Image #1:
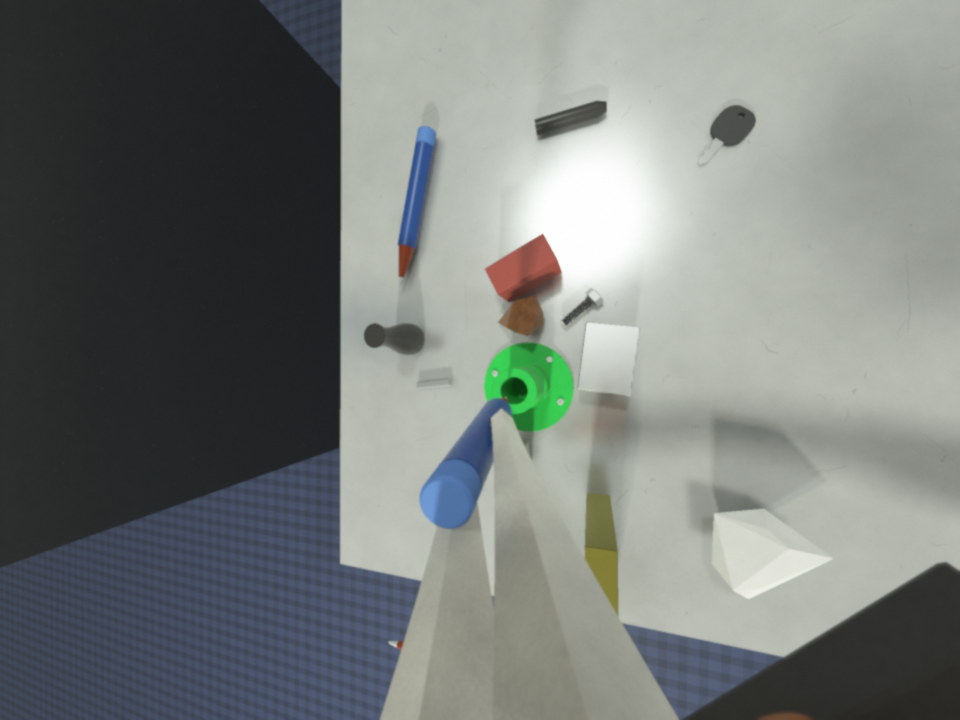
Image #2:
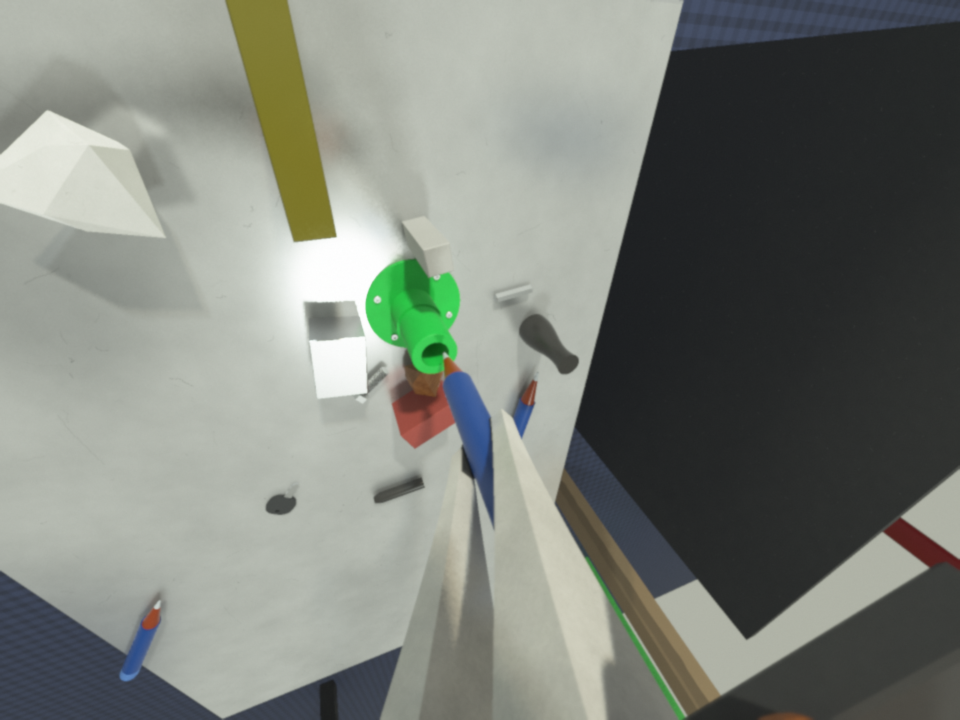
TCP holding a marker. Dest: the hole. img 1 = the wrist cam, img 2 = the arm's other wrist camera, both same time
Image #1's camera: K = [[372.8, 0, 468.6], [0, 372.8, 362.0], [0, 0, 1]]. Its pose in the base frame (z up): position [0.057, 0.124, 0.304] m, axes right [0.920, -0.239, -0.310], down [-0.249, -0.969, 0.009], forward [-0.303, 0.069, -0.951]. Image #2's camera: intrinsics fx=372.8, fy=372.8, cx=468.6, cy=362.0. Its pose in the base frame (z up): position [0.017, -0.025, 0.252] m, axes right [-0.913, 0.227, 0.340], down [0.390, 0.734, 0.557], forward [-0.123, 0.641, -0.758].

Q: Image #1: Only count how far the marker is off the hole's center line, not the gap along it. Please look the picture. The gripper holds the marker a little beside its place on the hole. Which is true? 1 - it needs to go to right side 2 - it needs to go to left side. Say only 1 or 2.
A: 1
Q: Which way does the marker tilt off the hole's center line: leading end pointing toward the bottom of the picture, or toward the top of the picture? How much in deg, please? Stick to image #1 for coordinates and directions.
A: Up, 7°
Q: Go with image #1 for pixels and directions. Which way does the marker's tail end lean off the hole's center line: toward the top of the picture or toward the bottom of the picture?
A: Down
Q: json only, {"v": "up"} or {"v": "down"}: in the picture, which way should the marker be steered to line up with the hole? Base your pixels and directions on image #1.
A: {"v": "up"}
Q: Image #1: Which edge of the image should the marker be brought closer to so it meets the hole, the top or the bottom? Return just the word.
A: top
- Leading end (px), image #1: [505, 398]
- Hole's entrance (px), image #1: [513, 390]
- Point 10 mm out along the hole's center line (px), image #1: [510, 392]
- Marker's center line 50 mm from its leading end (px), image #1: [493, 419]
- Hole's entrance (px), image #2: [435, 354]
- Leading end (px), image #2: [444, 353]
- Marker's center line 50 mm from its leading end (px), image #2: [464, 399]
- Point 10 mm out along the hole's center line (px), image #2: [439, 363]
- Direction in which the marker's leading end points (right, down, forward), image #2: [-0.25, -0.47, 0.84]
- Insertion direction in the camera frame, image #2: [-0.34, -0.56, 0.76]
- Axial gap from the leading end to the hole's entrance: 7 mm
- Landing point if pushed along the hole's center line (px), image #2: [441, 348]
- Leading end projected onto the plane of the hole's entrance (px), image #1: [507, 397]
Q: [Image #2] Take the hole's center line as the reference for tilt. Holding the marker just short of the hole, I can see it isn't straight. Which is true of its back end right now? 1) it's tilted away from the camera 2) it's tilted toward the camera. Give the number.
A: 2
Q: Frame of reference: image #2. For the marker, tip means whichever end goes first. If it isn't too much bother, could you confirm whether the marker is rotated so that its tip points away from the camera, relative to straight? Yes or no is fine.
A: Yes
